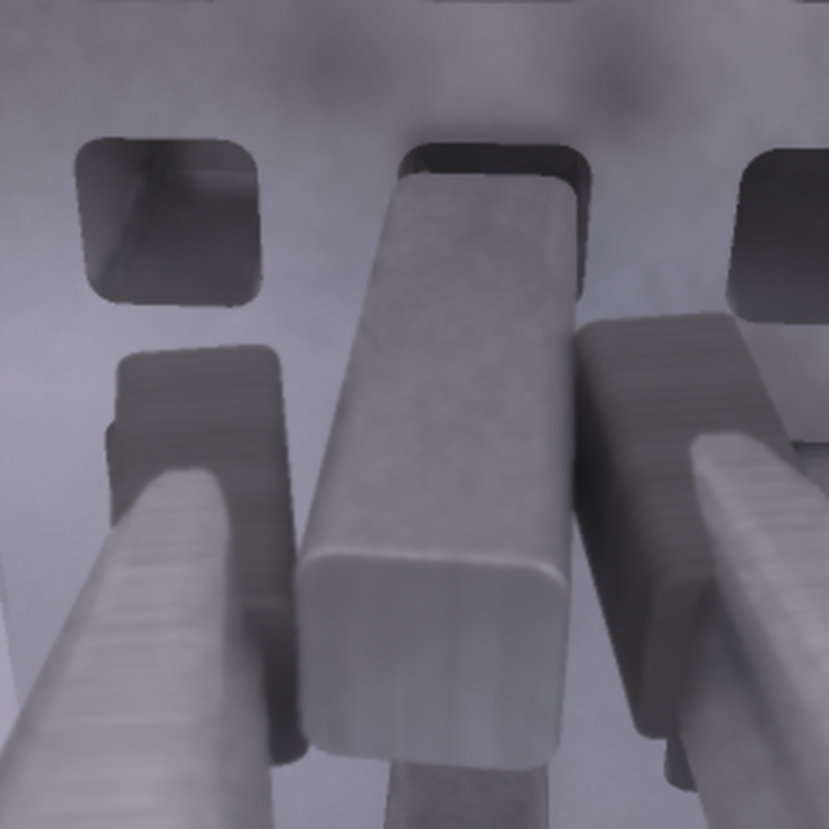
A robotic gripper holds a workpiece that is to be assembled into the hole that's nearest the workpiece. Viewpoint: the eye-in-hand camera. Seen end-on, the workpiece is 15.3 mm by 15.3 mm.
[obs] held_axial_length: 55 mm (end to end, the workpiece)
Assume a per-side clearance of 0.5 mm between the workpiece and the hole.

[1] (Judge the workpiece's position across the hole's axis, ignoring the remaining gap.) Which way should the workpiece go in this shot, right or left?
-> It should go right.
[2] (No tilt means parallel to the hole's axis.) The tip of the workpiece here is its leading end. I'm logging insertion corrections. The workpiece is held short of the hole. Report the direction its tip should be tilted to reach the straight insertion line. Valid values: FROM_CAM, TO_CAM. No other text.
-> TO_CAM
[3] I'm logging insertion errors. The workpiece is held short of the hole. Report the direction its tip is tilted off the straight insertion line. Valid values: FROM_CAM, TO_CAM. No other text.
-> FROM_CAM
